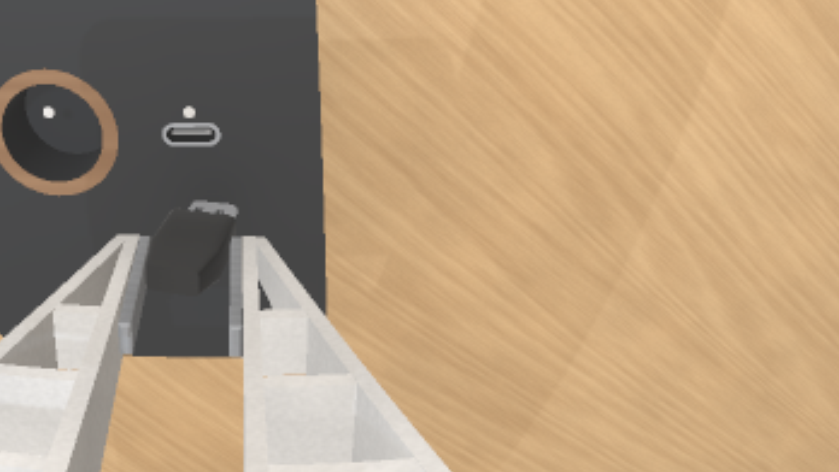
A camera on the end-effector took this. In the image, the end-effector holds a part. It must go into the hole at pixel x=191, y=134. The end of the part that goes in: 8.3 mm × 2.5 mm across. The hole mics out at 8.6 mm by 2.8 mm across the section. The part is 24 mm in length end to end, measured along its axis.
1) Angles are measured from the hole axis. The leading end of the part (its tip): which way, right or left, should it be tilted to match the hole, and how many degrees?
Left, 8°
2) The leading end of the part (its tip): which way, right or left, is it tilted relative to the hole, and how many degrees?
Right, 8°
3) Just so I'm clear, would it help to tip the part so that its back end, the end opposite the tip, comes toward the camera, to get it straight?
Yes
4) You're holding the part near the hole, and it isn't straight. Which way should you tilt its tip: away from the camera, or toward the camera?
away
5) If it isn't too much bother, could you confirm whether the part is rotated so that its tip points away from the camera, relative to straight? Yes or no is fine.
No
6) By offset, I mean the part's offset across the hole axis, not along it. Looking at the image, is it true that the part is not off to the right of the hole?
No
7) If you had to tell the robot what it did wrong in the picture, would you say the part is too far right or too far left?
I'd say it's too far right.
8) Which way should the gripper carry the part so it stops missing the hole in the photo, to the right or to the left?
It should carry it to the left.
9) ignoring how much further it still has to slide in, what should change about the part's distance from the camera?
make it closer
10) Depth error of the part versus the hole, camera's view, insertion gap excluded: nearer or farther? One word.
farther
